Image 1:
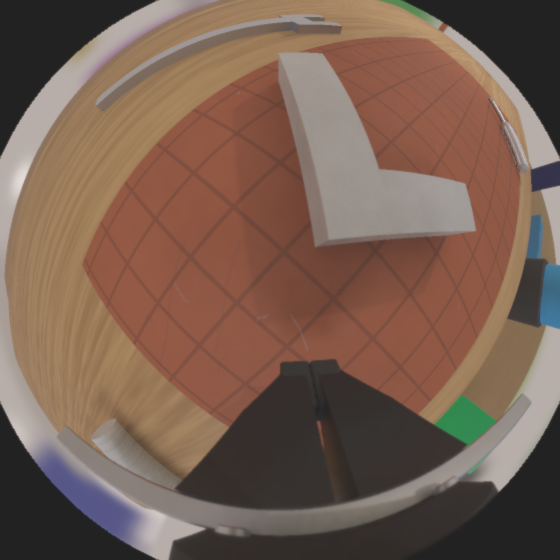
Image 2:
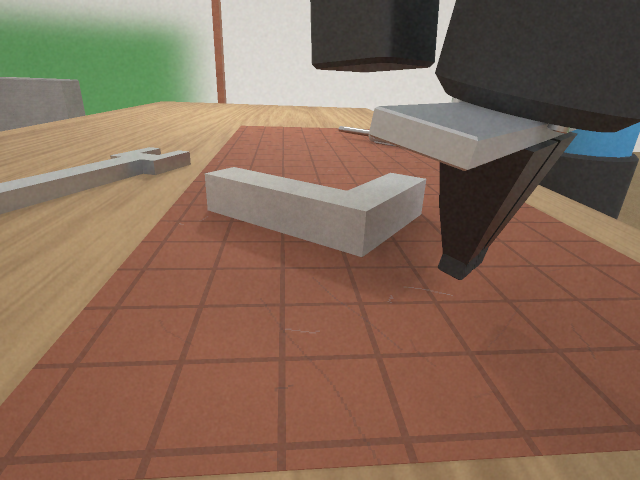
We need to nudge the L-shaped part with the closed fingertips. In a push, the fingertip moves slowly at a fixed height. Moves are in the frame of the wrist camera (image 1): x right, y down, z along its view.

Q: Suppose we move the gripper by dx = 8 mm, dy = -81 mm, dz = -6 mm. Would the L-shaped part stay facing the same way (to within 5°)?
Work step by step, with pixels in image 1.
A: The push goes from (308, 369) to (329, 154).
In image 1, it goes mostly up.
The center of mass is at (360, 150). Projected to the push's height, it's at (362, 146).
The push's line passes left of the center of mass.
Pushing up, left of the center of mass, turns it clockwise.
Answer: No.

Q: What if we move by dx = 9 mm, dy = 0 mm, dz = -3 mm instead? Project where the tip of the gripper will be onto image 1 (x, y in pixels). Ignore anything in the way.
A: (334, 371)

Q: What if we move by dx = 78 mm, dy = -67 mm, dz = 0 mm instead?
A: (451, 216)
